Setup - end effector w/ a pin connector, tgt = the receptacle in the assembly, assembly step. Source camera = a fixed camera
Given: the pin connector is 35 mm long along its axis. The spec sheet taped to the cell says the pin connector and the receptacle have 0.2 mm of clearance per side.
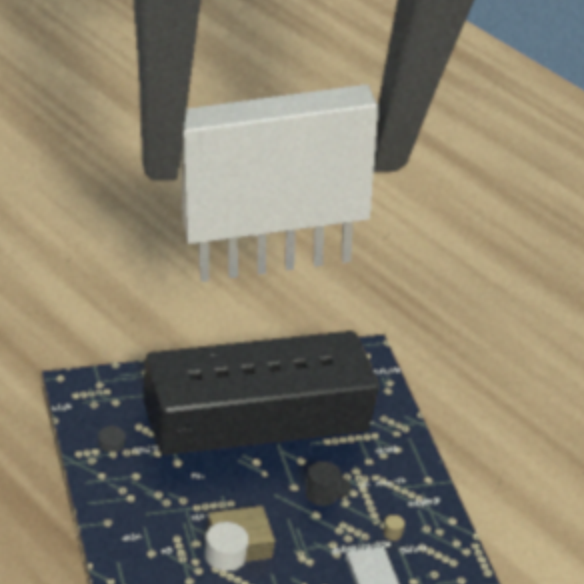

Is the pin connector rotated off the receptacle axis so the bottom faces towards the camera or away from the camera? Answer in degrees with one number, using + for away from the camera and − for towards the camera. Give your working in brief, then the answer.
If it were straight, the pin connector would be seen about 51° from end-on
It's seen about 49° from end-on
Its back end leans 51 - 49 = 2° towards the camera, so its bottom points away from the camera
So: +2
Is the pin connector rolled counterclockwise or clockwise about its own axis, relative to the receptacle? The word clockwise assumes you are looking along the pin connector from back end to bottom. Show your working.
Across its bottom, its midline runs from [200, 279] to [349, 259]
Matched to the receptacle, that would run from [201, 282] to [348, 256]
So it's rolled about 4° clockwise
So: Clockwise
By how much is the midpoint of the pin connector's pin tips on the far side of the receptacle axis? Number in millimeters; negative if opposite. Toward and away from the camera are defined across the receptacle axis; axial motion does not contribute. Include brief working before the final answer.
Bottom at [275, 269], receptacle at [261, 368]
Gap along the axis ≈ 24.0 mm
Pushed straight in, it lands at [261, 367]
Its miss has a component of 0.4 px away from the camera
Scale that way ≈ 3.59 px/mm
Offset = 0.4 / 3.59 = 0.1 mm
So: +0.1
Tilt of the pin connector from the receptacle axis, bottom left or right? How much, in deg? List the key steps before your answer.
Bottom at [275, 269]
30 mm back along its center line: [276, 132]
If it were straight, that would be at [294, 128]
The difference has a component of 16.7 px left
At about 6.1 px/mm, that's 16.7 / 6.1 = 2.7 mm
Its back end leans asin(2.7 / 30) = 5° that way, so its bottom points right
So: 5° right
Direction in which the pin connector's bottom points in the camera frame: [0.09, 0.68, 0.73]
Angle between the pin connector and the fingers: 7°
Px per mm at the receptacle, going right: 5.3
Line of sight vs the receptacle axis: 47°
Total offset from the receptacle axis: 0.1 mm
